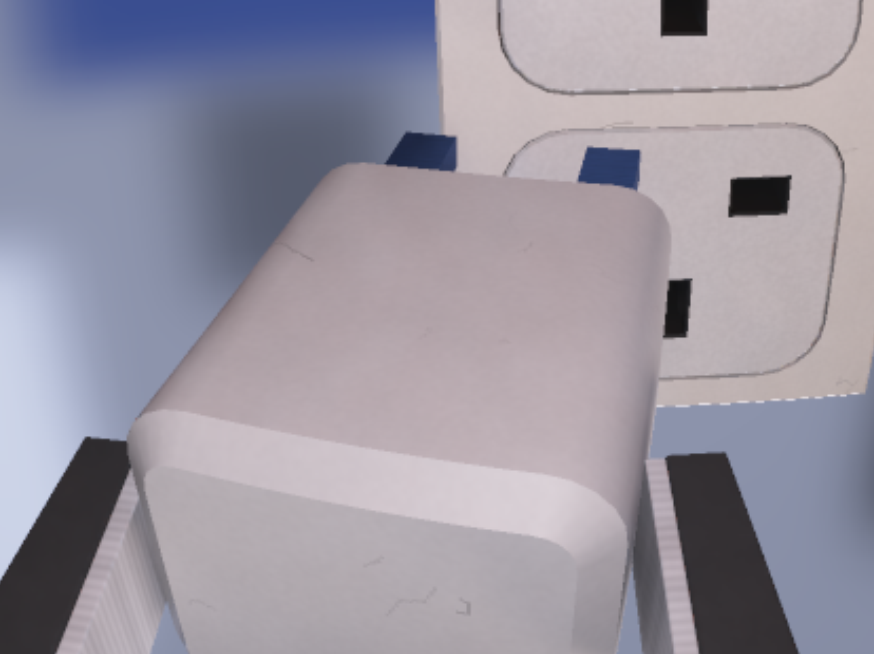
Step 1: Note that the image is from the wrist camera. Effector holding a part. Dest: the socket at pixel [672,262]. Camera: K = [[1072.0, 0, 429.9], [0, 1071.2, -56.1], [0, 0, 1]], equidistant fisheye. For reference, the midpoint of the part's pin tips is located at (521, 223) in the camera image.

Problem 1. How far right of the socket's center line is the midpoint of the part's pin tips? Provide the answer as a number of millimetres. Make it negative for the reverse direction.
-18.4

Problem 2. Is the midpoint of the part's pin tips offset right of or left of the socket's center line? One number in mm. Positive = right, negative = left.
-18.4

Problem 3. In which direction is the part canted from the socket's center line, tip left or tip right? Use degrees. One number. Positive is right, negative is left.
10

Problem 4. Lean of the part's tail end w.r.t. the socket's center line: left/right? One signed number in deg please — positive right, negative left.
-10

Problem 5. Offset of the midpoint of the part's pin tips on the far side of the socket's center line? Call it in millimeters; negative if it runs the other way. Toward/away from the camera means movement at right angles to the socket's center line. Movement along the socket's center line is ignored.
-11.9

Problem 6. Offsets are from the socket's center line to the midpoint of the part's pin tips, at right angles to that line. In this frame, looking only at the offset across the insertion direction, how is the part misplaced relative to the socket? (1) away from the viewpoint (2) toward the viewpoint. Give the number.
2

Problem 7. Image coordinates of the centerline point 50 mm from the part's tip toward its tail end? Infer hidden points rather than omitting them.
(409, 507)

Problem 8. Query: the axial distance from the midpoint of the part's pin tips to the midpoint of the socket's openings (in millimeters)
5.4 mm

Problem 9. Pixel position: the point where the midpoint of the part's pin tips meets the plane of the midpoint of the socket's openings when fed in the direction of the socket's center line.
(521, 202)

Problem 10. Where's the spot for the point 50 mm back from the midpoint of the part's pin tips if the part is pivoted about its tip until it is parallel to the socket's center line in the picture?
(515, 509)

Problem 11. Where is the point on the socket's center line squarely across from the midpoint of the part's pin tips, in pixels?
(677, 284)
